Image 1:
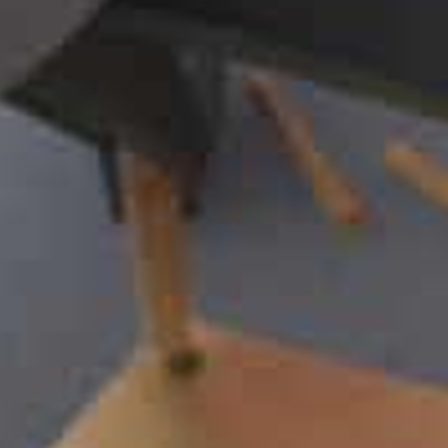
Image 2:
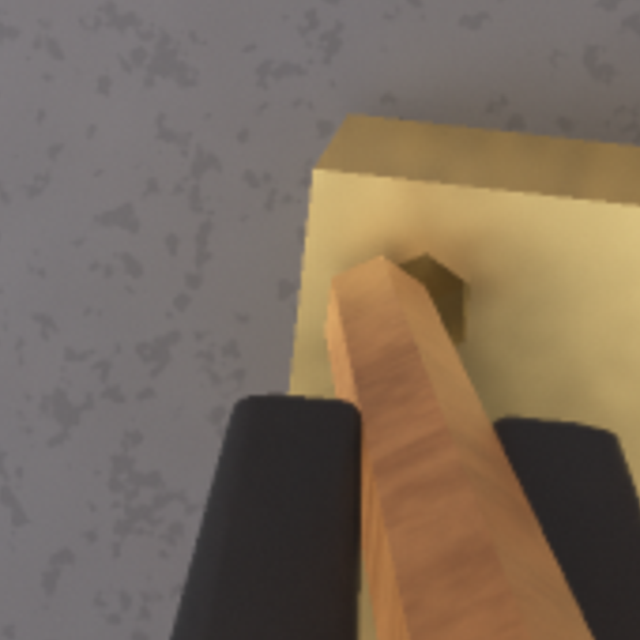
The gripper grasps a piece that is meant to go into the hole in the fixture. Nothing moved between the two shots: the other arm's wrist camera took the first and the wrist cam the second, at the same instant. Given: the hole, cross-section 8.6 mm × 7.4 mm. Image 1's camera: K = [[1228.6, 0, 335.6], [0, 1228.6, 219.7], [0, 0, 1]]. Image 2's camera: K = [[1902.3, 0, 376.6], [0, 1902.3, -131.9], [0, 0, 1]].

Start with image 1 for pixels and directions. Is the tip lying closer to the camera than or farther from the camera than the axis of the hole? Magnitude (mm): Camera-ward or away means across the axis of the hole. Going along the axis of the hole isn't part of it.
2 mm farther
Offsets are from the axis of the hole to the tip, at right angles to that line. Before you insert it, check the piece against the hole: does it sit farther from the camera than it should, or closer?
Farther
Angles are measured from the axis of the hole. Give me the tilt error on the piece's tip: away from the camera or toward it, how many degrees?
Away from the camera, 4°
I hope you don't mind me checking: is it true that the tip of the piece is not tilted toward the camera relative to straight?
Yes
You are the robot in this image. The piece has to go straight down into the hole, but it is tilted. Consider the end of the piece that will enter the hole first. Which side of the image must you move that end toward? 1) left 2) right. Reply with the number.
2
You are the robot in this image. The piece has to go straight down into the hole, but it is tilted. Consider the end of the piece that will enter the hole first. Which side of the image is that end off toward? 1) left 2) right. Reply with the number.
1
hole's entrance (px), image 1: (185, 362)
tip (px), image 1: (165, 339)
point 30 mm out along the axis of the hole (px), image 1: (156, 220)
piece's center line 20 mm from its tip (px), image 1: (156, 249)
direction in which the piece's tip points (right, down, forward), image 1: [-0.01, 0.77, 0.63]
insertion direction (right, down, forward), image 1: [0.08, 0.80, 0.60]
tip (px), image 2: (375, 309)
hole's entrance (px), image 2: (420, 308)
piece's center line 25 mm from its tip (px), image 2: (400, 388)
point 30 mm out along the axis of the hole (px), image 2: (414, 397)
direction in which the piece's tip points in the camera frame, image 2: [-0.06, 0.04, 1.00]
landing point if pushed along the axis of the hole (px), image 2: (377, 300)
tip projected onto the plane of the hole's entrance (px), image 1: (169, 356)
